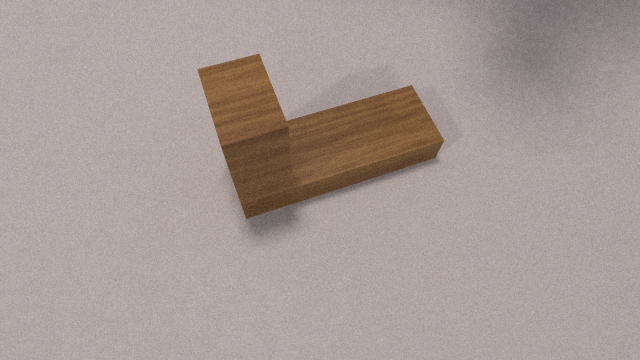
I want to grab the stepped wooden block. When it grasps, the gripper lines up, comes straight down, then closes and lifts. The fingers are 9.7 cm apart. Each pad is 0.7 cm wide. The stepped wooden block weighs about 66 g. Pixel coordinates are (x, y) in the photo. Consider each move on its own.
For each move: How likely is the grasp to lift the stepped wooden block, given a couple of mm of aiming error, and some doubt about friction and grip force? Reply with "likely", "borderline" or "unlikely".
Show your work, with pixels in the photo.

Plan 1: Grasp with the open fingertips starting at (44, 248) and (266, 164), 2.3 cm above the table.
Way in: a finger hits the stepped wooden block at (264, 95).
Answer: unlikely

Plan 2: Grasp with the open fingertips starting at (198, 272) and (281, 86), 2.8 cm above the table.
Way in: clear.
The fingers overlap it by 3.9 cm from their tips.
Width at the pads: 4.3 cm
Once gripped, the pads press on it head-on.
Weight: about 66 g
Center of mass: (302, 143), 2.3 cm horizontally from the middle of where it's gripped
The pads can hold that.
Answer: likely

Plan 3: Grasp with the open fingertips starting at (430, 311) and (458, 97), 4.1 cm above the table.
Way in: clear.
Between the pads: nothing. They close 2.4 cm short of it.
Answer: unlikely

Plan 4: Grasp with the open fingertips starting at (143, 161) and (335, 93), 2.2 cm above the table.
Way in: clear.
The fingers overlap it by 4.4 cm from their tips.
Width at the pads: 2.4 cm
Once gripped, the pads press on it head-on.
Weight: about 66 g
Center of mass: (302, 143), 3.0 cm horizontally from the middle of where it's gripped
The pads can hold that.
Answer: likely

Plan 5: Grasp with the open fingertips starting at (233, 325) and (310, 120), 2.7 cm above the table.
Way in: clear.
The fingers overlap it by 3.9 cm from their tips.
They meet a corner or a slope.
That's too steep for friction to hold.
Answer: unlikely
